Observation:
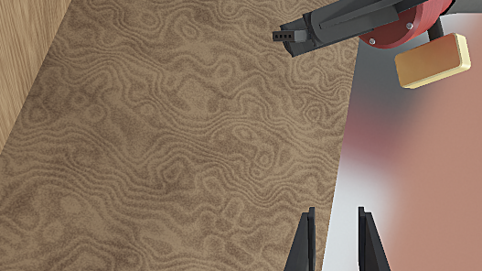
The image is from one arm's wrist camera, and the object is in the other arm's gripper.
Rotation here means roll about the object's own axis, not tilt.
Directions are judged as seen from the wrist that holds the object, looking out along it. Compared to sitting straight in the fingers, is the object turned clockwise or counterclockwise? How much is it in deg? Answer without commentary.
19° counterclockwise

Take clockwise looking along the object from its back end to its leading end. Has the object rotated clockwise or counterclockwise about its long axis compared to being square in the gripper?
counterclockwise
